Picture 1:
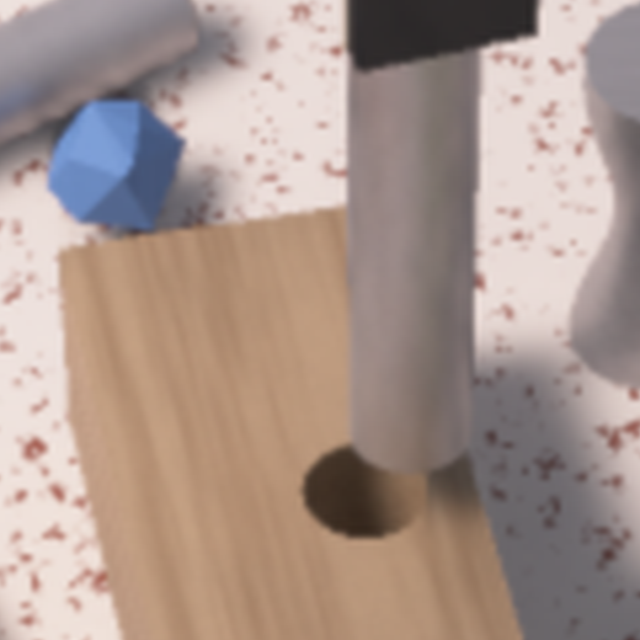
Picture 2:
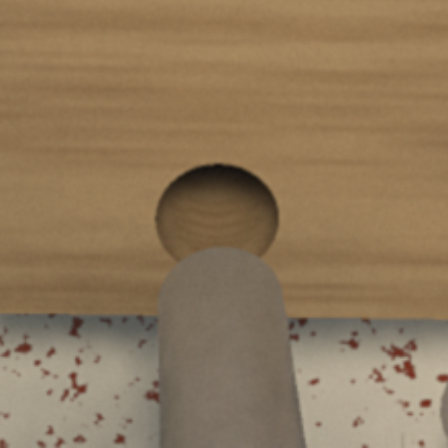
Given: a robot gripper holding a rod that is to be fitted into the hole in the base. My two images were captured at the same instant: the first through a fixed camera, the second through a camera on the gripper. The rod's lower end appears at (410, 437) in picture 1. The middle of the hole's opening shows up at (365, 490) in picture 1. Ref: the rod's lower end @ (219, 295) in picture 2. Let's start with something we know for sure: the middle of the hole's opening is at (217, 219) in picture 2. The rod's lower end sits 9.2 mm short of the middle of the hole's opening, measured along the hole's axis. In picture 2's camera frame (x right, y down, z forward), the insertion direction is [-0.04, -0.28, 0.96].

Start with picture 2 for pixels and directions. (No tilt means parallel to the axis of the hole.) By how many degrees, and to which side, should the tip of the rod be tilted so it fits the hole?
2° to the right
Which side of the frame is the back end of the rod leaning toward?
Right
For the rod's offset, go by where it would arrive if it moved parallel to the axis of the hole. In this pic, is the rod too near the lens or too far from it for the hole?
Too far
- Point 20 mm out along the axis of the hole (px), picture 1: (366, 394)
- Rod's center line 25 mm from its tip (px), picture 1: (411, 309)
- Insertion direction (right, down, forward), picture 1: [-0.01, 0.53, 0.85]
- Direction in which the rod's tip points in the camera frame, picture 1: [0.00, 0.56, 0.83]
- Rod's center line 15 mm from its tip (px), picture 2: (225, 359)
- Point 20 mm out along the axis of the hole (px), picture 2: (218, 297)
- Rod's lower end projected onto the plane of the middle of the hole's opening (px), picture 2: (219, 259)
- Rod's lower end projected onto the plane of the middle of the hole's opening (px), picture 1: (409, 481)
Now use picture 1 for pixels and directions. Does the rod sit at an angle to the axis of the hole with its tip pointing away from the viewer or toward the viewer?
Toward
